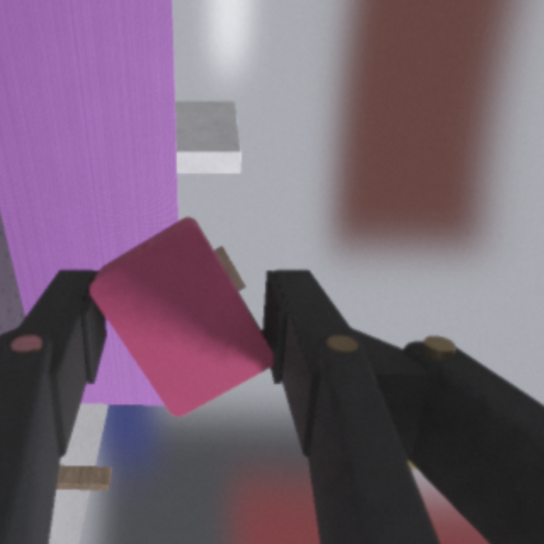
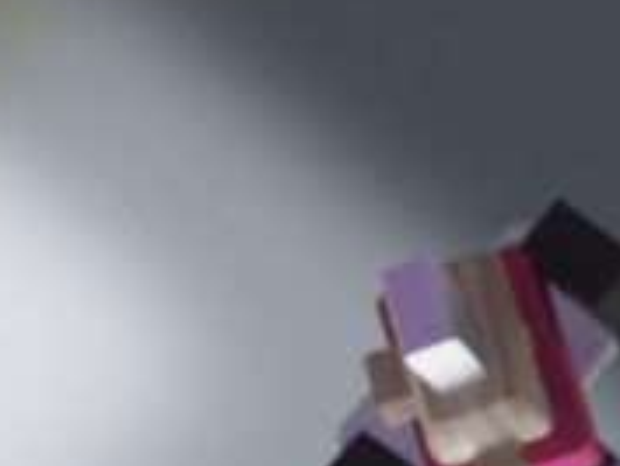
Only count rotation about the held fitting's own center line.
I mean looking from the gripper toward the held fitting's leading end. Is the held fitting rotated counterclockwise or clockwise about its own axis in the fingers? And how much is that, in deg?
30.8 deg counterclockwise

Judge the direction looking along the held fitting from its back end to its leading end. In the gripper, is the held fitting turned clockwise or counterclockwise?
Counterclockwise

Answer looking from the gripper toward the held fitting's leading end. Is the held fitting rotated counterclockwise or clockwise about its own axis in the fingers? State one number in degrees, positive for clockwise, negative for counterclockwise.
-30.8
